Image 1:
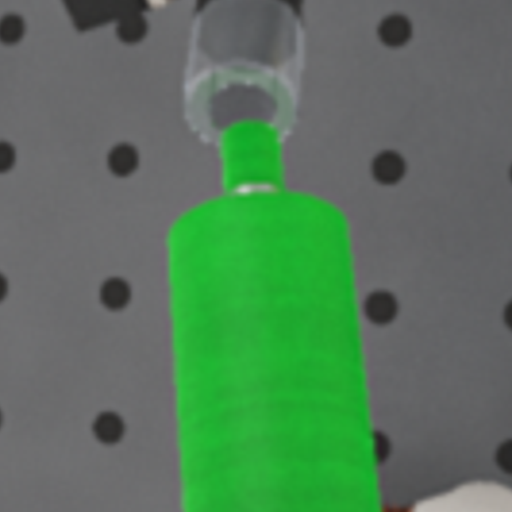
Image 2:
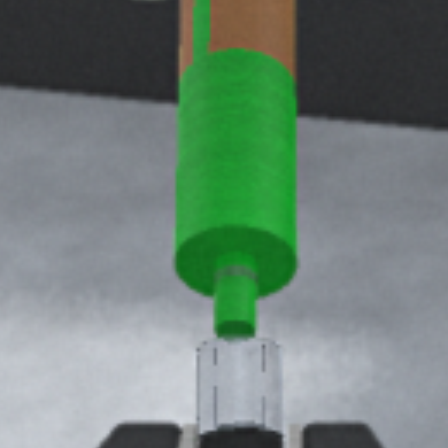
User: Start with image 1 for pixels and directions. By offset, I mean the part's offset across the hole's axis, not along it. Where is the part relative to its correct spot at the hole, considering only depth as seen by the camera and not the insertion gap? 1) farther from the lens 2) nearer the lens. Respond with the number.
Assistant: 1
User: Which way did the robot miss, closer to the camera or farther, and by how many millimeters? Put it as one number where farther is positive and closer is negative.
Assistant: +1 mm
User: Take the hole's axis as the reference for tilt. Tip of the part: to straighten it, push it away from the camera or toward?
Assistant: Away
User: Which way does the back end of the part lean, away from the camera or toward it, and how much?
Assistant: Away from the camera, 17.3 degrees.
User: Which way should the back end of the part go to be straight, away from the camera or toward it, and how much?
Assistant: Toward the camera, 17.3 degrees.
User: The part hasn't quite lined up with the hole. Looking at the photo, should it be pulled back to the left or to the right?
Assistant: It should be pulled back to the left.
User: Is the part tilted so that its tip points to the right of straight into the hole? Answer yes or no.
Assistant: no
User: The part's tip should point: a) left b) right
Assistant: b
